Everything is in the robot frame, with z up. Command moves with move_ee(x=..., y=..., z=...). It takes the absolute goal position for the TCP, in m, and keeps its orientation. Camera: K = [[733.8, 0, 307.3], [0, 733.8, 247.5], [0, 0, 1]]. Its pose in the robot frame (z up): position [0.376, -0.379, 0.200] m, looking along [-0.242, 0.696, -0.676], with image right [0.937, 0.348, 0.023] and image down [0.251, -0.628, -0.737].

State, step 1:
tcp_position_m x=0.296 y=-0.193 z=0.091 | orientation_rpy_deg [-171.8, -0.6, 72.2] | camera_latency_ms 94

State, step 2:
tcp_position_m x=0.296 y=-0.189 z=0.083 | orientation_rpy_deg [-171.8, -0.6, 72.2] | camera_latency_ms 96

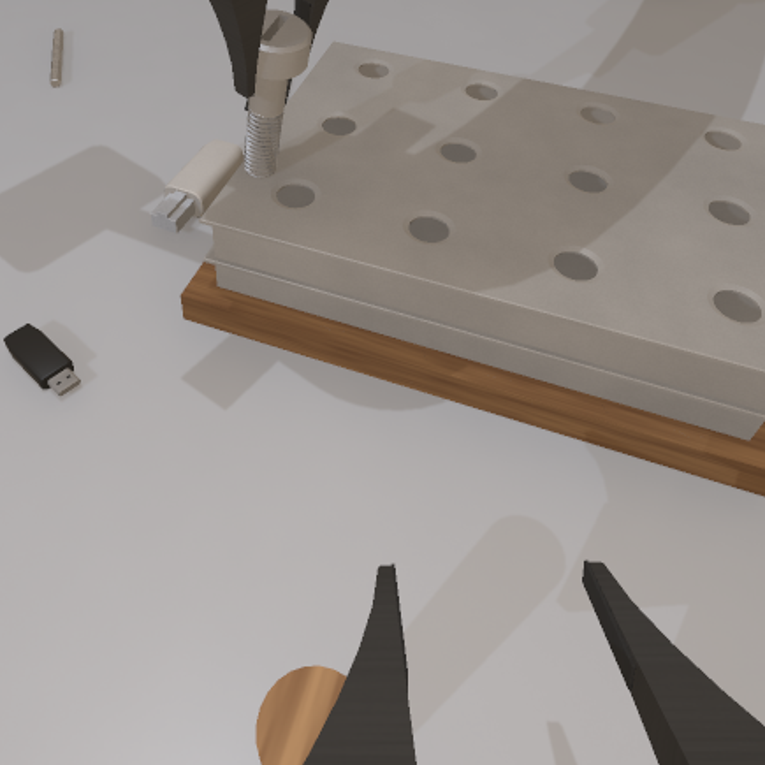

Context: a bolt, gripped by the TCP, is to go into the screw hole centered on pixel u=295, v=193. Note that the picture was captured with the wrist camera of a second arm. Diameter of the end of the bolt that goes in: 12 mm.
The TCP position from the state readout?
x=0.296 y=-0.189 z=0.083
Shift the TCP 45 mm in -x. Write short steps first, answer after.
Now at x=0.296 y=-0.189 z=0.083
Move by x=-0.045 y=0.000 z=0.000
x: 0.296 - 0.045 = 0.251
y: -0.189 + 0.000 = -0.189
z: 0.083 + 0.000 = 0.083
=> move_ee(x=0.251, y=-0.189, z=0.083)
